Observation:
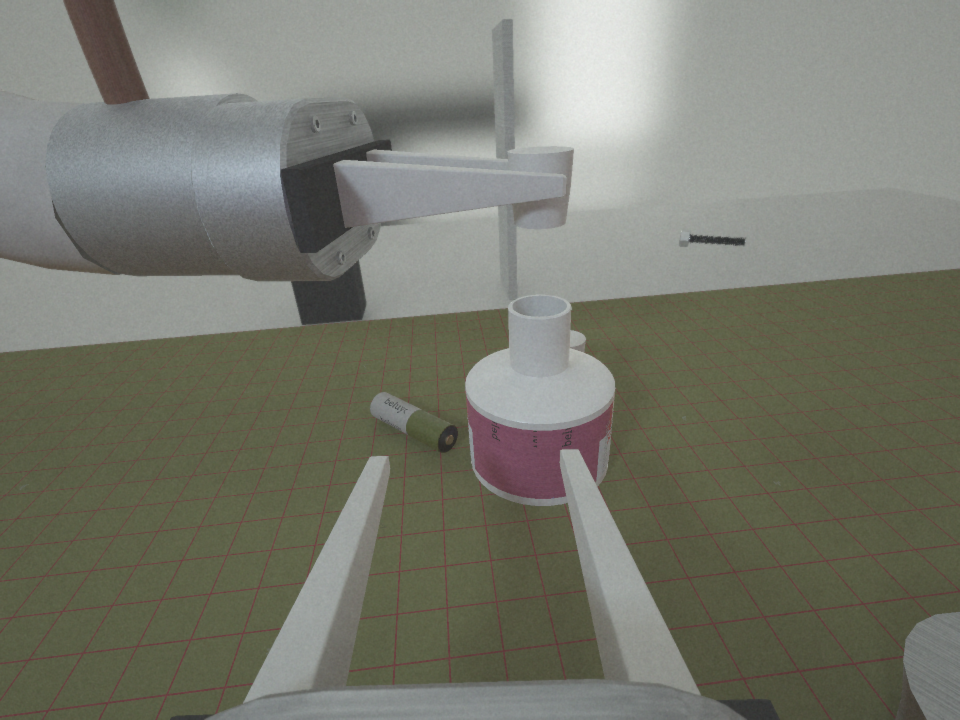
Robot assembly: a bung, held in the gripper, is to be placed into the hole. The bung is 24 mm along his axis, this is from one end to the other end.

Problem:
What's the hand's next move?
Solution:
It's lined up and straight, so slide it straight in.
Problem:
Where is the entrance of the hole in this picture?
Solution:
(539, 305)
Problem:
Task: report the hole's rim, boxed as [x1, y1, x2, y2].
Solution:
[512, 295, 566, 316]
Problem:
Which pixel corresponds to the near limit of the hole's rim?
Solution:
(539, 316)
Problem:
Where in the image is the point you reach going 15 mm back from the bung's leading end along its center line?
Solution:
(540, 179)
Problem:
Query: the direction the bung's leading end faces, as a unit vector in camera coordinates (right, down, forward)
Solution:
[0.05, 0.88, 0.48]
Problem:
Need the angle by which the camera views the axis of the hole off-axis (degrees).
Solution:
67
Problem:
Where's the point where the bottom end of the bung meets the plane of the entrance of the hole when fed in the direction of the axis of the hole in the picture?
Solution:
(539, 305)
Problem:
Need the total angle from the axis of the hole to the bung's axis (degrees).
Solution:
0
